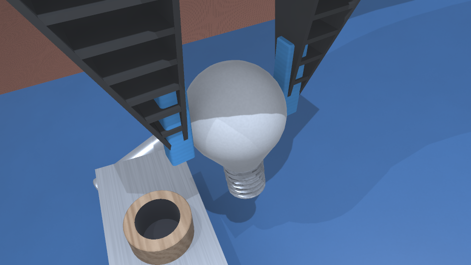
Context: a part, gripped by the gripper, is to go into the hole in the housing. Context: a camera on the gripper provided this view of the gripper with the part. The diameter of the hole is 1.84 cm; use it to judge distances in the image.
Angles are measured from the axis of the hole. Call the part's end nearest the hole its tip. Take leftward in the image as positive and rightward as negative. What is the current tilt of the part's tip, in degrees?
-7°
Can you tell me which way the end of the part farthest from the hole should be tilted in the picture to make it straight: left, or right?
Right
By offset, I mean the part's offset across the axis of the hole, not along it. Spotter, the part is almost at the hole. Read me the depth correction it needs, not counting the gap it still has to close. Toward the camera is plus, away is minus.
+9 mm
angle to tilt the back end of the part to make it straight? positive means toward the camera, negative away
+8°
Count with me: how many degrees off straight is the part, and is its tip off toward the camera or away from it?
8 degrees, toward the camera.
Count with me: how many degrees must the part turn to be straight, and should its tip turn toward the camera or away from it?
8 degrees, away from the camera.
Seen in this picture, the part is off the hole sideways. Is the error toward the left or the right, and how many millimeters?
Toward the right, 39 mm
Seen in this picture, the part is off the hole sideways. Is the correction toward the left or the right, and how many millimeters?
Toward the left, 39 mm
